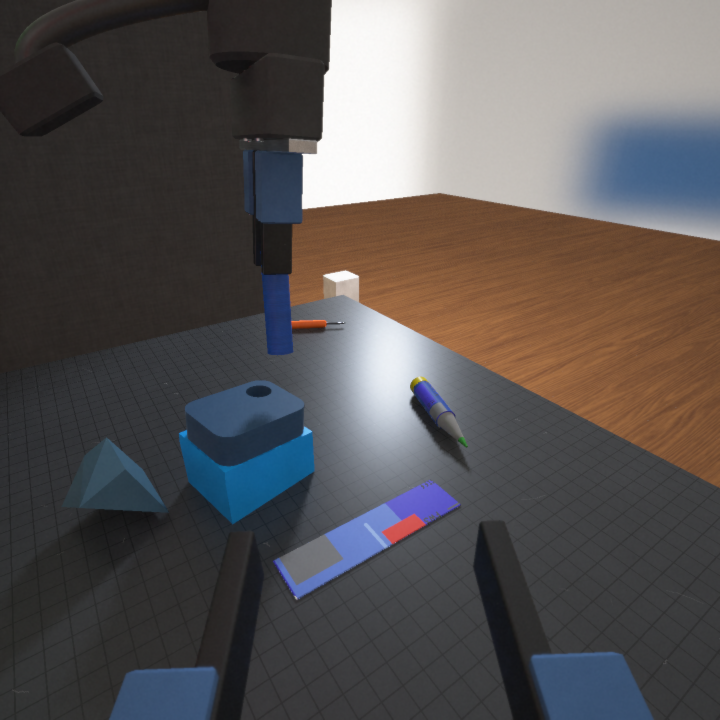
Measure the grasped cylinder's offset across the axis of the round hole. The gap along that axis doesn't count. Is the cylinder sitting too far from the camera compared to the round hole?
Yes
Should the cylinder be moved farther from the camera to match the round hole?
No
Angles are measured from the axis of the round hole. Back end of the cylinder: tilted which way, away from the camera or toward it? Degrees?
Away from the camera, 10°
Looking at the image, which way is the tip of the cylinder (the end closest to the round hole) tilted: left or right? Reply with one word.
right
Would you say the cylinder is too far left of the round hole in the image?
No
